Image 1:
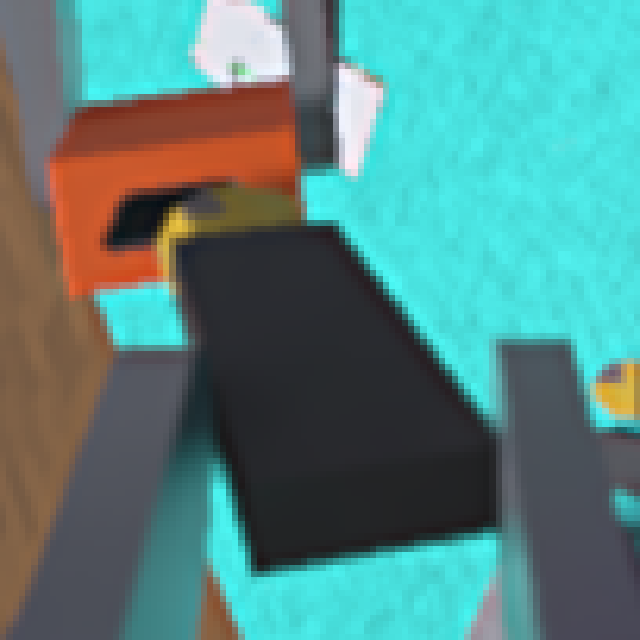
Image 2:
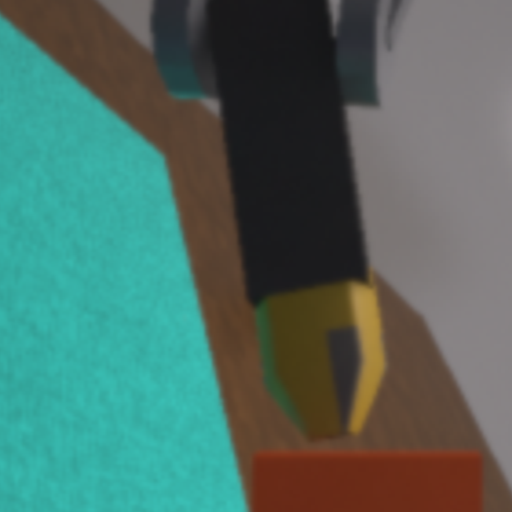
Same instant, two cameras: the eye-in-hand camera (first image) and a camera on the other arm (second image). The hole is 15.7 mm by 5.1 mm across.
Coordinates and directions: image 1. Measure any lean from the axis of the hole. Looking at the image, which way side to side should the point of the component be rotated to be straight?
Right
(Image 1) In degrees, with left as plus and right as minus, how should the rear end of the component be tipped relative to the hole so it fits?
+9.7°
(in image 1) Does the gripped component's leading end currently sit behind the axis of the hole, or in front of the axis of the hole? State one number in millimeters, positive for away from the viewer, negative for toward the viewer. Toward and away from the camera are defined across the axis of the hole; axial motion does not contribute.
-2.9
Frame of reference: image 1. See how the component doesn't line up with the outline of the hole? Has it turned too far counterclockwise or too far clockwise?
clockwise
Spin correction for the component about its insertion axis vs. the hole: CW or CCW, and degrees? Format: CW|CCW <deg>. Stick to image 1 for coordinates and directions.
CCW 5.2
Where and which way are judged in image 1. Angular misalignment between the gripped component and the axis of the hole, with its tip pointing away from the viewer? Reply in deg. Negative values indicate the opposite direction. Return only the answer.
-0.8
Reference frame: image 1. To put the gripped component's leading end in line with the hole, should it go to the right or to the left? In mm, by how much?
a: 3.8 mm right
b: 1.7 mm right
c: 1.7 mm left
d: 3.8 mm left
d
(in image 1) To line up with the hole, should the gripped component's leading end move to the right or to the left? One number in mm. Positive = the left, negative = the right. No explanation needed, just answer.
3.8
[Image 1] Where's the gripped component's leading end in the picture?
x=223, y=195
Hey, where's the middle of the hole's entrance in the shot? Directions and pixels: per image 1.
x=183, y=213
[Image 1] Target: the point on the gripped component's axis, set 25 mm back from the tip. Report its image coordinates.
x=269, y=288
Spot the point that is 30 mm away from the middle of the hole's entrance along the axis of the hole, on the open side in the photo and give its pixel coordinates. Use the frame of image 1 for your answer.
x=167, y=324
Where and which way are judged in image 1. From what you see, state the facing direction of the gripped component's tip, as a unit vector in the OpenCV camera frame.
[-0.28, -0.20, 0.94]
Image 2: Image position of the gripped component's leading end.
x=332, y=436
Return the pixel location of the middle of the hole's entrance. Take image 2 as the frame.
x=370, y=459
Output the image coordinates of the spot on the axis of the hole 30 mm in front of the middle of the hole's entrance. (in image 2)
x=372, y=220
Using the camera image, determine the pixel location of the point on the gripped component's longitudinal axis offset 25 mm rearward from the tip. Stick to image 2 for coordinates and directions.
x=303, y=240
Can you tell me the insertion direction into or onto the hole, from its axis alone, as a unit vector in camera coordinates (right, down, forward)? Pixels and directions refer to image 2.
[0.00, 0.98, -0.19]
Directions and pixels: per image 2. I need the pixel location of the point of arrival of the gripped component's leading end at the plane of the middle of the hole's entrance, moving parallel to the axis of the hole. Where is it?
x=331, y=457
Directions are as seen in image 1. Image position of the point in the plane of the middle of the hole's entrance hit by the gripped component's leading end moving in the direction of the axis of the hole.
x=223, y=188
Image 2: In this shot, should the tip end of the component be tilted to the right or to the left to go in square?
It should be tilted to the left.
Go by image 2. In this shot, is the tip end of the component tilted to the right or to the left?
It's tilted to the right.
